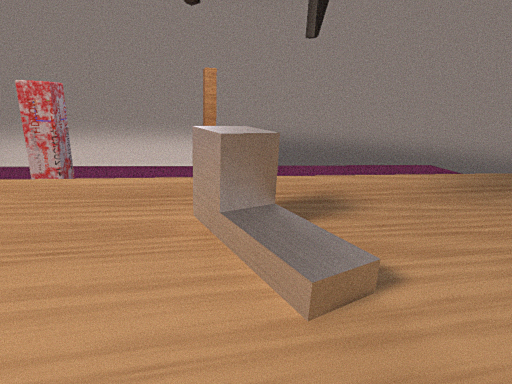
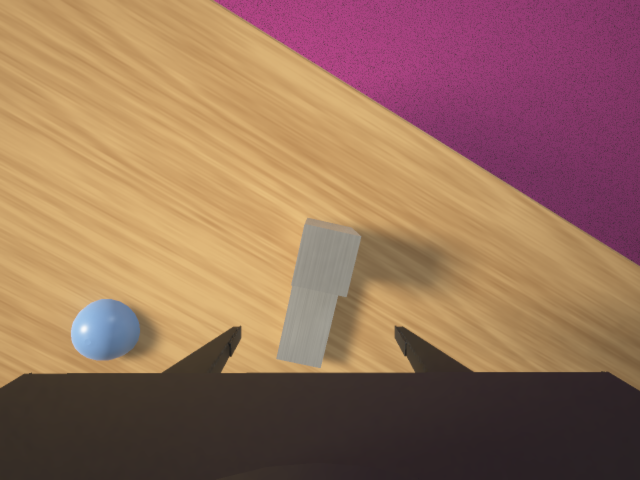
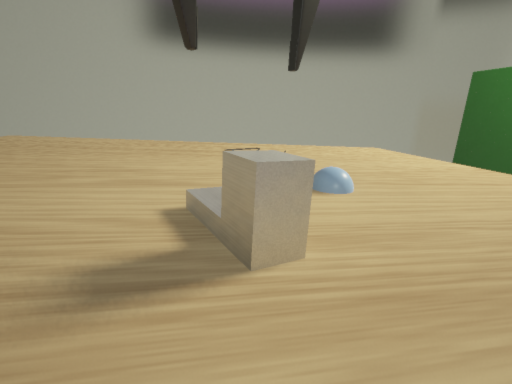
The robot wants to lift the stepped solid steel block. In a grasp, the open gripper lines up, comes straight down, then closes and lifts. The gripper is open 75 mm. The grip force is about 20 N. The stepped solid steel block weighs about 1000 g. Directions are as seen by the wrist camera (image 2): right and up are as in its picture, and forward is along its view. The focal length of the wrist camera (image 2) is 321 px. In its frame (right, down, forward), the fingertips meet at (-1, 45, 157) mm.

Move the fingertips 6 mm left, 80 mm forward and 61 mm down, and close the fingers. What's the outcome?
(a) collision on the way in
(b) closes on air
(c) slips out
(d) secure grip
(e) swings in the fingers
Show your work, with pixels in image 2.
Open fingertips: (259, 382) and (361, 382)
Their height above the table: 40 mm
Way in: clear.
Between the pads: nothing. They close 24 mm short of it.
Answer: b

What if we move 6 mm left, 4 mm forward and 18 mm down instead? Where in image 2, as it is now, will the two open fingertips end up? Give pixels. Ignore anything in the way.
(232, 365) and (381, 364)

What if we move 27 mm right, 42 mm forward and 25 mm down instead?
(302, 353) and (422, 352)

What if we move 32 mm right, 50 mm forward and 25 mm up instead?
(309, 271) and (425, 271)

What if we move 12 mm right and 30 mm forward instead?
(275, 317) and (403, 316)
